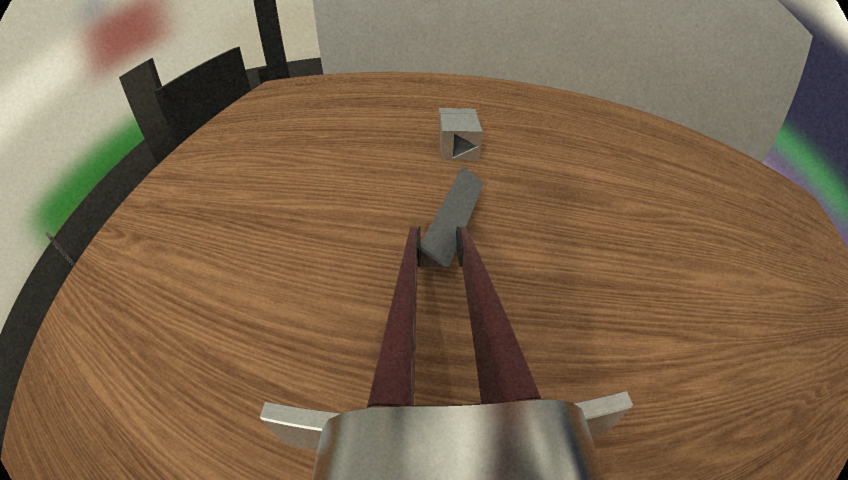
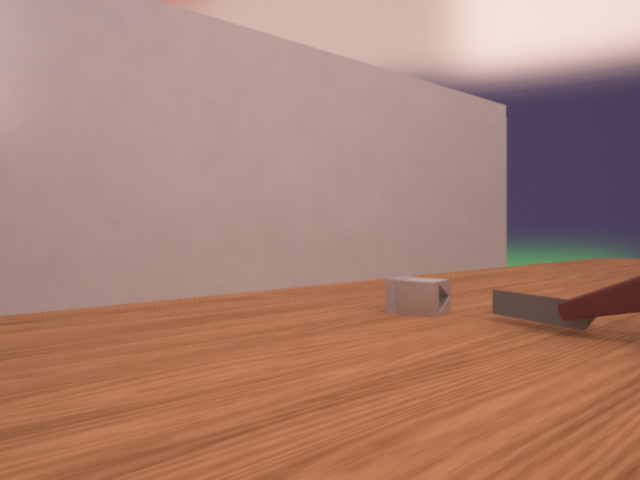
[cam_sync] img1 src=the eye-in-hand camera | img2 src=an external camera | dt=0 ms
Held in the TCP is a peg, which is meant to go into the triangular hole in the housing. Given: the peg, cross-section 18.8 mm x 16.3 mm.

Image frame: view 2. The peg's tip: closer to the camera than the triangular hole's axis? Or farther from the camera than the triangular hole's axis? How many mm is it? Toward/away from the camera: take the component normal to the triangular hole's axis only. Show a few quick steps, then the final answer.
View 2: tip at (496, 300), triangular hole at (442, 297)
View 1: tip at (469, 177), triangular hole at (461, 146)
Let g be the gap along the axis, d the offset away from view 2's camera, and s the offset downward in view 2
s ≈ -0.7 mm
In view 2 it looks 40.5 mm out along the axis: 0.91 g + 0.41 d = 40.5
In view 1 it looks 1.1 mm across the axis (right is positive): 0.93 d - 0.36 s = 1.1
Solving: g = 44.1 mm, d = 0.9 mm
=> 0.9 mm farther
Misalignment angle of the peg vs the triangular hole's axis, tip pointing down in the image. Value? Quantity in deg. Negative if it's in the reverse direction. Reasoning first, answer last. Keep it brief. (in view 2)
Tip at (496, 300)
50 mm back along its center line: (553, 310)
If it were straight, that would be at (565, 306)
The difference has a component of 4.7 px down in the image
At about 1.42 px/mm, that's 4.7 / 1.42 = 3.3 mm
Its rear end leans asin(3.3 / 50) = 4° that way, so its tip points up in the image
=> -4
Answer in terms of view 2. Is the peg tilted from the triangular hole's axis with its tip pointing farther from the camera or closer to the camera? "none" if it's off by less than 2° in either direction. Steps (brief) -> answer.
If it were straight, the peg would be seen about 71° from end-on
It's seen about 49° from end-on
Its rear end leans 71 - 49 = 22° closer to the camera, so its tip points farther from the camera
=> Farther
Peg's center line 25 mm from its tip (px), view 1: (458, 199)
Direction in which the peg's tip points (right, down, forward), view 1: [0.37, -0.70, 0.60]
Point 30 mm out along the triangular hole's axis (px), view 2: (478, 300)
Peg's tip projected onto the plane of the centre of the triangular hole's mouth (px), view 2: (443, 296)
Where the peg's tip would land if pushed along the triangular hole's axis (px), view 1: (462, 145)
